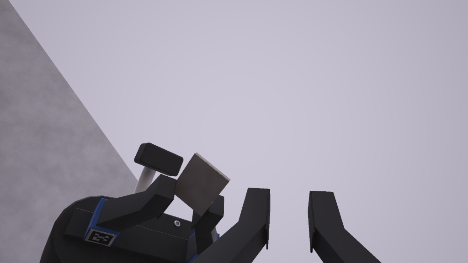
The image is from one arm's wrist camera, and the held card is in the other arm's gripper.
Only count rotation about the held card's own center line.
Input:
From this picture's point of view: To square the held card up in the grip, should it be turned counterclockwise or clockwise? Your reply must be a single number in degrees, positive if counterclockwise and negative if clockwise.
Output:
+29.1
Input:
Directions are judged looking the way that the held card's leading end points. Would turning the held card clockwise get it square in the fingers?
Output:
yes
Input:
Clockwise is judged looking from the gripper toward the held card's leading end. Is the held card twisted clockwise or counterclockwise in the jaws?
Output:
counterclockwise
